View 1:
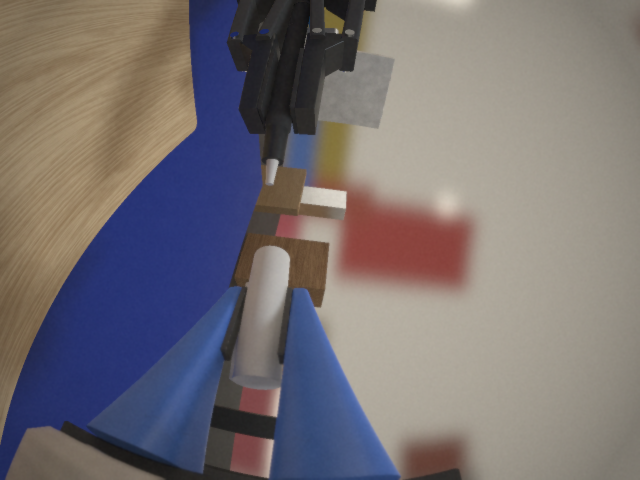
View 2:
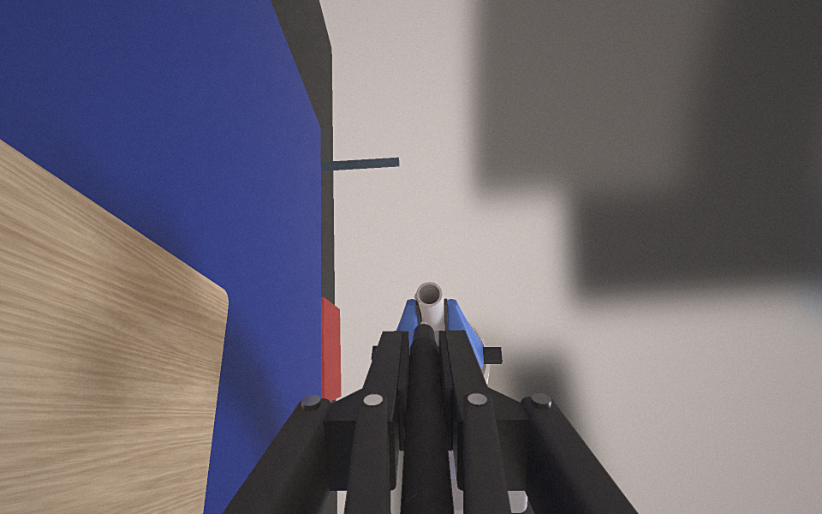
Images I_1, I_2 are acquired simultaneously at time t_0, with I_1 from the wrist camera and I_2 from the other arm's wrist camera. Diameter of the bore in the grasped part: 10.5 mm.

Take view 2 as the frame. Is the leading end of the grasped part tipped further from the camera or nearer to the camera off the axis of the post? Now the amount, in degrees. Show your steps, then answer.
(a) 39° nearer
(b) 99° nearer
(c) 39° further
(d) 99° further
Leading end at (429, 294)
30 mm back along its center line: (433, 311)
If it were straight, that would be at (428, 277)
The difference has a component of 31.0 px further from the camera
At about 1.66 px/mm, that's 31.0 / 1.66 = 18.7 mm
Its back end leans asin(18.7 / 30) = 39° that way, so its leading end points nearer to the camera
=> a

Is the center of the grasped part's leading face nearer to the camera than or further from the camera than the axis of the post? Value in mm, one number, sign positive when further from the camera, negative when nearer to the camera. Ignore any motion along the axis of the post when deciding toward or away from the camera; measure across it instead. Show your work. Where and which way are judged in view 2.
View 2: leading end at (429, 294), post at (423, 324)
View 1: leading end at (272, 258), post at (269, 184)
Let g be the gap along the axis, d the offset away from view 2's camera, and s the offset to the right in view 2
s ≈ 3.2 mm
In view 2 it looks 14.9 mm out along the axis: 0.39 g - 0.92 d + 0.02 s = 14.9
In view 1 it looks 26.8 mm out along the axis: 0.94 g - 0.34 d - 0.07 s = 26.8
Solving: g = 27.1 mm, d = -4.7 mm
=> -4.7

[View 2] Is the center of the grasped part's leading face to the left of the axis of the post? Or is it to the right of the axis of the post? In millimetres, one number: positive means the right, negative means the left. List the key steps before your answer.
Leading end at (429, 294), post at (423, 324)
Gap along the axis ≈ 27.2 mm
Pushed straight on, it lands at (430, 314)
Its miss has a component of 7.4 px to the right
Scale that way ≈ 2.3 px/mm
Offset = 7.4 / 2.3 = 3.2 mm
=> 3.2

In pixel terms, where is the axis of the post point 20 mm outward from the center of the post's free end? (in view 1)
(263, 236)

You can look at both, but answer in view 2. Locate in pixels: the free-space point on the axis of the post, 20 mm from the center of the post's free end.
(423, 308)

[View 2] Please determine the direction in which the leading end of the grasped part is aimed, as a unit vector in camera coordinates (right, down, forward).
[-0.11, -0.43, -0.90]

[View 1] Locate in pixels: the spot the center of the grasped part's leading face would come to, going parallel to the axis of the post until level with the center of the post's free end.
(279, 188)

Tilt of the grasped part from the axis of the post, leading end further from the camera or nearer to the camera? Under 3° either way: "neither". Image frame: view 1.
further

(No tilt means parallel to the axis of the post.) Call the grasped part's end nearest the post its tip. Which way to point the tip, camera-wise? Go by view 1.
Toward the camera.
